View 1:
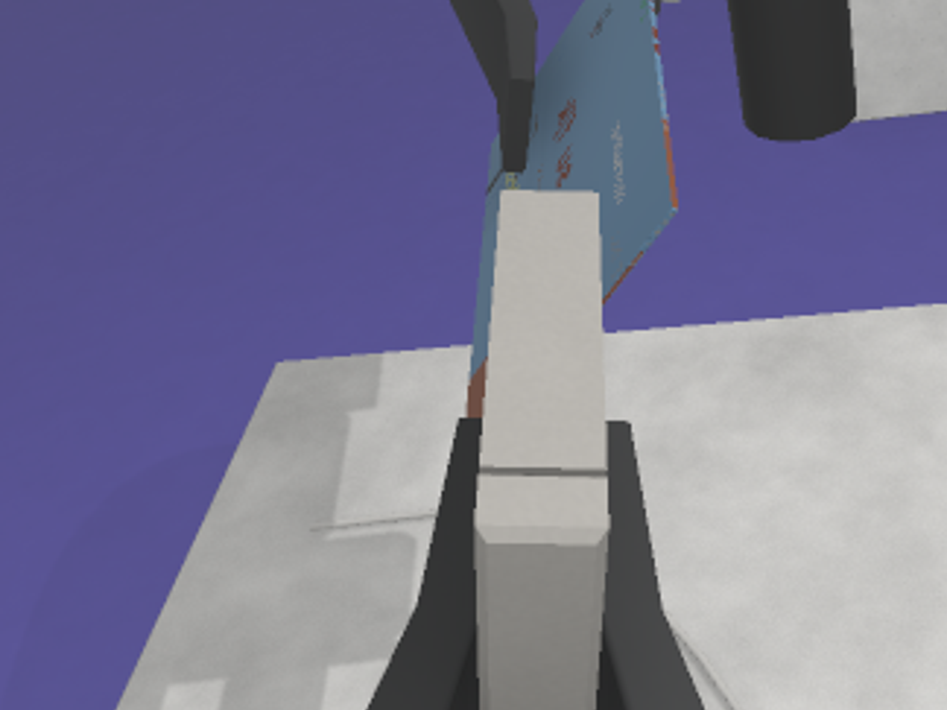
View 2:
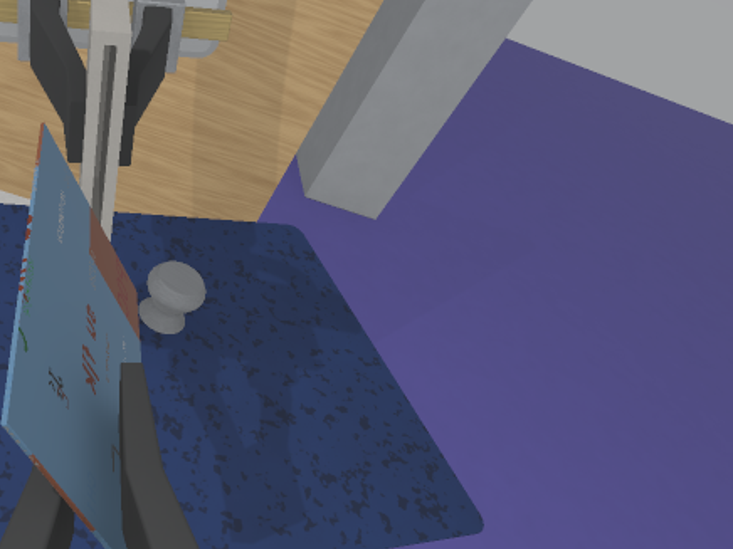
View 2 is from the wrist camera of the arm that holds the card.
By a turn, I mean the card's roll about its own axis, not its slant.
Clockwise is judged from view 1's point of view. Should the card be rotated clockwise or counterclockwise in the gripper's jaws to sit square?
counterclockwise

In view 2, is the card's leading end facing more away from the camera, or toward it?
away

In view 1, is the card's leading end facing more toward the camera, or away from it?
toward

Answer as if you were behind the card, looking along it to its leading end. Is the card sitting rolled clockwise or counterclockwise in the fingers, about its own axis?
counterclockwise
